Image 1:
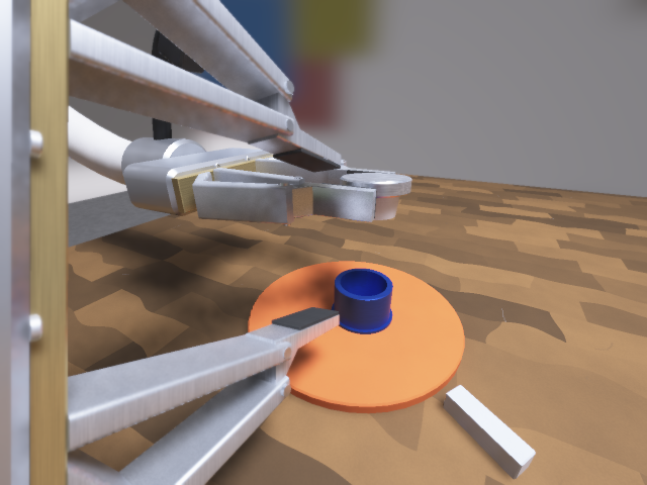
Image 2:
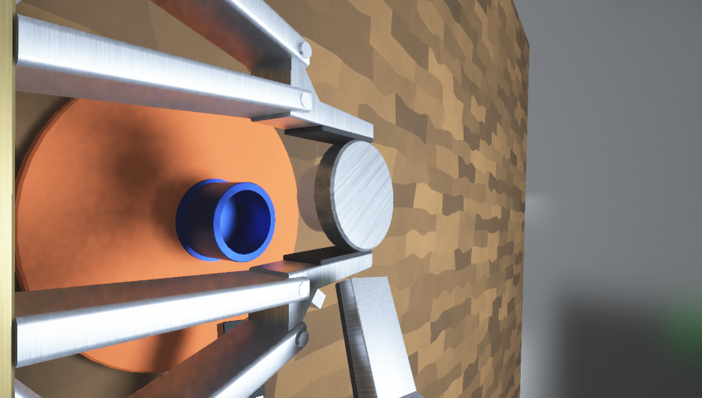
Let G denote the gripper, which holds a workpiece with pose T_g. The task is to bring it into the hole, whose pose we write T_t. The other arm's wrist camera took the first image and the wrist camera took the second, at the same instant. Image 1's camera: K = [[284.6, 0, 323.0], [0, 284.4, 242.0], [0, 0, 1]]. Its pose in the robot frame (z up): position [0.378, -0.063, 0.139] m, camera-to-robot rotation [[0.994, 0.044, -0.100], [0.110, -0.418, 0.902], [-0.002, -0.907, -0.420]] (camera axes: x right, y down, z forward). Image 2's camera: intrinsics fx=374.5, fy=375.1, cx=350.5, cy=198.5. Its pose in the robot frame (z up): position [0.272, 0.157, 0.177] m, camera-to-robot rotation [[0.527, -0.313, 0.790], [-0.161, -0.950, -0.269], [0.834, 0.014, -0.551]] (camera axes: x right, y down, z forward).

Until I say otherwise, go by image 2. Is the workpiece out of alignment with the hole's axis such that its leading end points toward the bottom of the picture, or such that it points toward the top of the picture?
down

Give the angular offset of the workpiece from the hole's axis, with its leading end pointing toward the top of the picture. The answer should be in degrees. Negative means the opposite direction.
-4

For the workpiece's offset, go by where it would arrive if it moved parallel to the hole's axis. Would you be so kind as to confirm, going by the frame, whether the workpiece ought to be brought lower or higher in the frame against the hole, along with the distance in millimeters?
Lower, 12 mm
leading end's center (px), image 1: (373, 214)
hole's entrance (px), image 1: (363, 282)
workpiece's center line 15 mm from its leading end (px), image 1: (374, 191)
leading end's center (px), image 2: (319, 198)
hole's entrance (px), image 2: (247, 222)
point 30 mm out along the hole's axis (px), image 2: (292, 225)
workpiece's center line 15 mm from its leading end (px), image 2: (348, 196)
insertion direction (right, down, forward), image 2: [-0.83, -0.01, 0.55]
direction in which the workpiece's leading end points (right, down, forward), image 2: [-0.81, 0.06, 0.58]
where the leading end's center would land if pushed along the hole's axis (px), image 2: (247, 197)
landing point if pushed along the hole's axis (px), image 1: (368, 273)

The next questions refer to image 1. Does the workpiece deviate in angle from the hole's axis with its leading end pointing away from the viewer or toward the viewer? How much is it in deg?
toward, 4 degrees
